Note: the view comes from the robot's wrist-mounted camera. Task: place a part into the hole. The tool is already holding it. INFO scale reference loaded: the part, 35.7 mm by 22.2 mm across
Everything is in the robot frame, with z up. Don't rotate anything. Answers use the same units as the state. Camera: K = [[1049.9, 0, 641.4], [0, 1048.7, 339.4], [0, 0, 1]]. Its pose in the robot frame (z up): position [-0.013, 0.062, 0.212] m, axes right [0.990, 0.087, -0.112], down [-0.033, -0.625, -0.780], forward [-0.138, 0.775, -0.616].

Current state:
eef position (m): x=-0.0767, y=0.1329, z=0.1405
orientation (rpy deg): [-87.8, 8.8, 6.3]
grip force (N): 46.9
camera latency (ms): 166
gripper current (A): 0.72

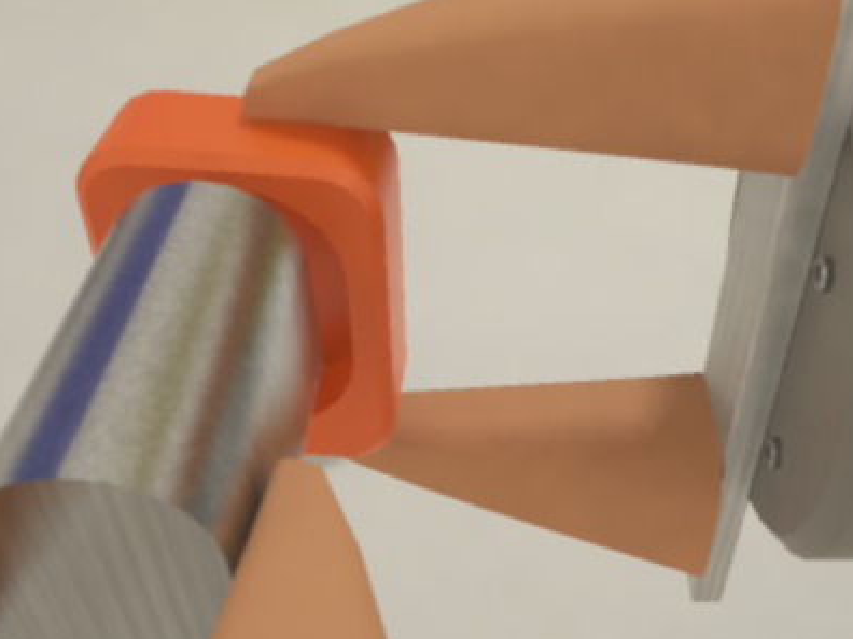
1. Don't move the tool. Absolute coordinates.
x=-0.0767, y=0.1329, z=0.1405

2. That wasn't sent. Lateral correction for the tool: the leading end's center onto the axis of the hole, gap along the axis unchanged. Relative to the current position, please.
x=-0.0019, y=0.0001, z=-0.0081
